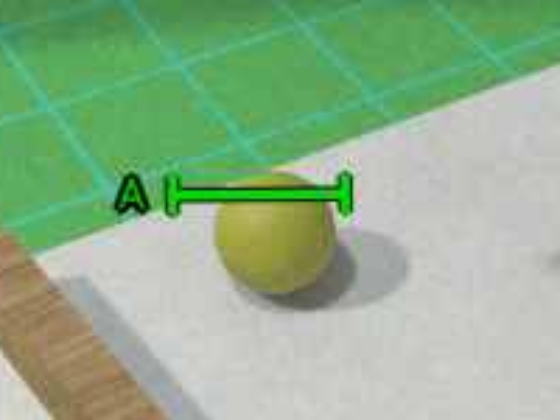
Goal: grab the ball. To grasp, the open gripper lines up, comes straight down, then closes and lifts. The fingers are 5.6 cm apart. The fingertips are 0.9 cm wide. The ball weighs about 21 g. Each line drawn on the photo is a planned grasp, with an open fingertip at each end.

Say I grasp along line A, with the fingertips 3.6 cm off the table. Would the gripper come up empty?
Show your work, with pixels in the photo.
Open fingertips: [172, 195] and [345, 193]
Way in: clear.
The fingers overlap it by 0.4 cm from their tips.
They meet a corner or a slope.
That's too steep for friction to hold.
Answer: Yes.
